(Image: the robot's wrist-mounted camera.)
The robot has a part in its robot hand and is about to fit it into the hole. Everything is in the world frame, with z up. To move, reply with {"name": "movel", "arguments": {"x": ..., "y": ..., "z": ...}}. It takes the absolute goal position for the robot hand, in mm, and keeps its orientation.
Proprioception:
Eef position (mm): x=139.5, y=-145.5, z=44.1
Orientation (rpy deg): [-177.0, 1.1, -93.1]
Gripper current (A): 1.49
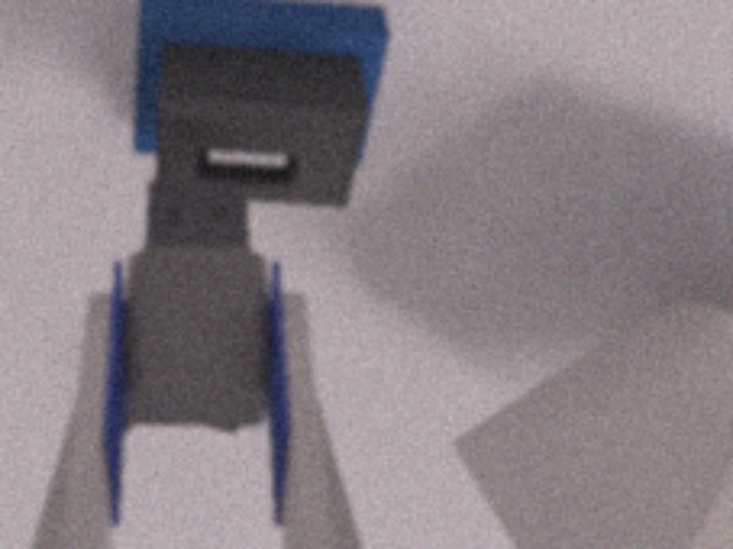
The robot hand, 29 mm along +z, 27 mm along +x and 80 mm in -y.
{"name": "movel", "arguments": {"x": 166.5, "y": -225.5, "z": 73.1}}
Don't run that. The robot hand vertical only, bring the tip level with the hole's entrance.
{"name": "movel", "arguments": {"x": 139.5, "y": -145.5, "z": 37.4}}
